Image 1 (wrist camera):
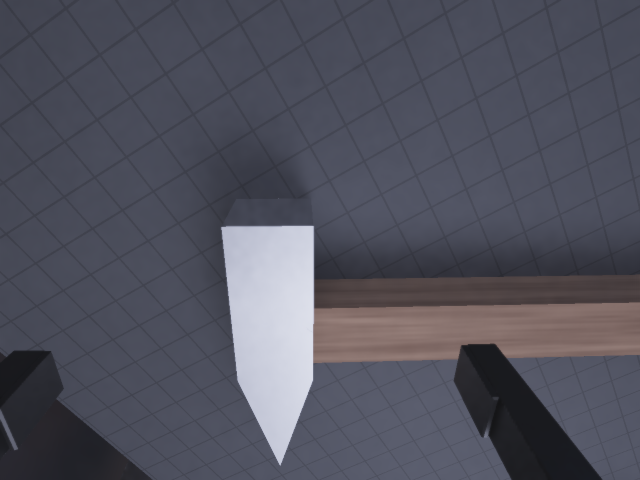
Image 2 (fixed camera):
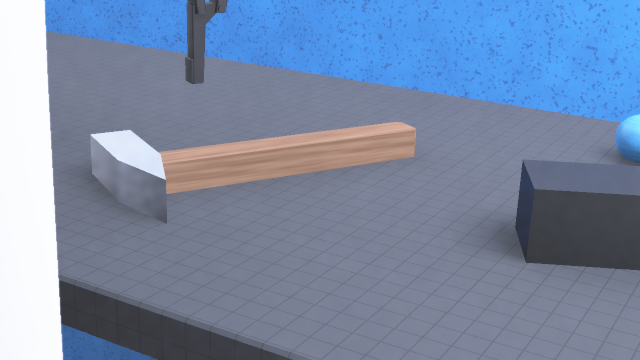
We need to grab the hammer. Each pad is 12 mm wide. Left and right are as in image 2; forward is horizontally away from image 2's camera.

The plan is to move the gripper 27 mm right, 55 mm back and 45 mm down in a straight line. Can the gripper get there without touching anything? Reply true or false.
true
